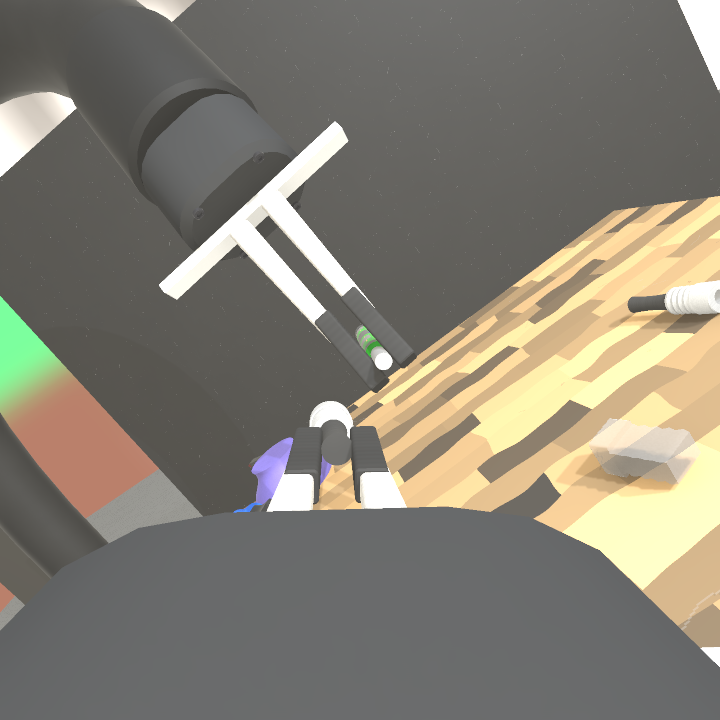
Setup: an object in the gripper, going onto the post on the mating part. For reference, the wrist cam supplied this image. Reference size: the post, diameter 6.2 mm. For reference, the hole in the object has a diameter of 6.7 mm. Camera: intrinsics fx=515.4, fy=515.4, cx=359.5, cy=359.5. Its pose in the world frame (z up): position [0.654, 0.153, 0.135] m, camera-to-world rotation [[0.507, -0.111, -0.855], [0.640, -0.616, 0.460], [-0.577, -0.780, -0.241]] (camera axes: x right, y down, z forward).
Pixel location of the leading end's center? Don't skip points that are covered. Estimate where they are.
(330, 421)
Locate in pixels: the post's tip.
(383, 361)
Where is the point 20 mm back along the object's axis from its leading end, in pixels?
(332, 431)
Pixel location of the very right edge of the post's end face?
(392, 361)
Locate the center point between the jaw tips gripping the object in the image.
(336, 439)
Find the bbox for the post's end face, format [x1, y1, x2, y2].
[374, 352, 392, 370]
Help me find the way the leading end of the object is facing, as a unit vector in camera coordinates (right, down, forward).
[-0.10, -0.05, 0.99]
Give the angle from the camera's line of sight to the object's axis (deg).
10
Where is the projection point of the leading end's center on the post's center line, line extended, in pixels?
(383, 361)
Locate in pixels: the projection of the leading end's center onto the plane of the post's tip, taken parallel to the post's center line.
(330, 420)
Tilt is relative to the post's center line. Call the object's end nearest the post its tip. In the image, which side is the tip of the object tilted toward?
Left
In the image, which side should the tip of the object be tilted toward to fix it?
Right
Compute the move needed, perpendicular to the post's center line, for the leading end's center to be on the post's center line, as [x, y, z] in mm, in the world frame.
[13.6, 24.3, 6.0]
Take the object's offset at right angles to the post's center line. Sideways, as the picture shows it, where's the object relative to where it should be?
Too far left
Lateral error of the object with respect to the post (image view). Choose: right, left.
Left
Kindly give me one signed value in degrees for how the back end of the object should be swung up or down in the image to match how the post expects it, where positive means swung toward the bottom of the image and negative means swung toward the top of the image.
+5°
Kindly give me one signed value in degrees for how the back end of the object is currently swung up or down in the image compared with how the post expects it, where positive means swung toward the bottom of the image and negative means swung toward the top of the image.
-5°
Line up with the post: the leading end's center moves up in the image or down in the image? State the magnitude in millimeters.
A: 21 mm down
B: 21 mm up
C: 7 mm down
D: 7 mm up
B
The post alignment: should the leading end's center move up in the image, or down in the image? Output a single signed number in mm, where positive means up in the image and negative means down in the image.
21
